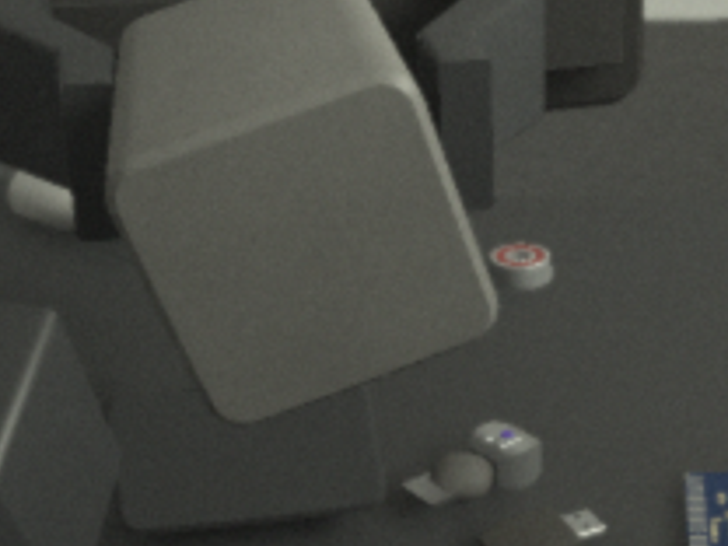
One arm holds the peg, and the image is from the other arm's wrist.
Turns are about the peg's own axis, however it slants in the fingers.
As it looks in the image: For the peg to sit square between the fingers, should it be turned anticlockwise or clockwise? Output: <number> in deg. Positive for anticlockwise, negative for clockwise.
-17
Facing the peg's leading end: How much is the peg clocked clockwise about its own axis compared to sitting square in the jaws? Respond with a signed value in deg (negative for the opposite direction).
-17
